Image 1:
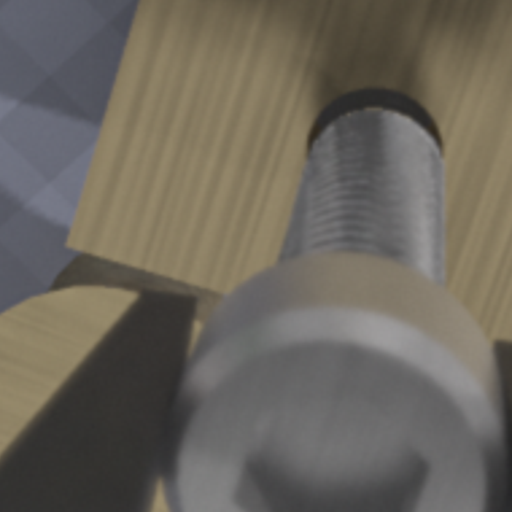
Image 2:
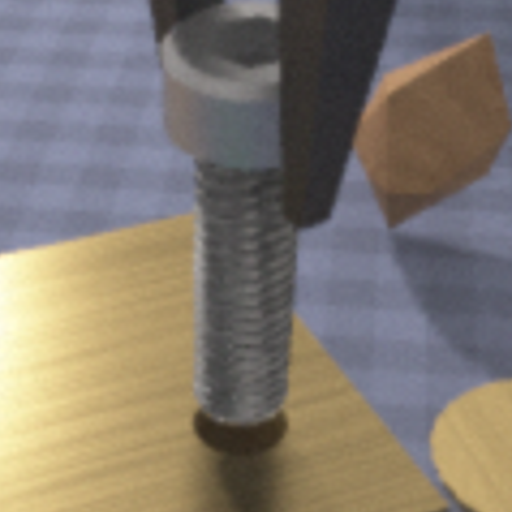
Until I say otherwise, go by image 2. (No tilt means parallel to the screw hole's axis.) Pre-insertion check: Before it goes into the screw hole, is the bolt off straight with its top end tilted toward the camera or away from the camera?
Its top end is tilted 3° toward the camera.
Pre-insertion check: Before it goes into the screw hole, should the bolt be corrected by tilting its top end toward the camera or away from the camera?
Its top end should be tilted 3° away from the camera.
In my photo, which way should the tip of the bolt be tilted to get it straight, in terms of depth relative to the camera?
Toward the camera
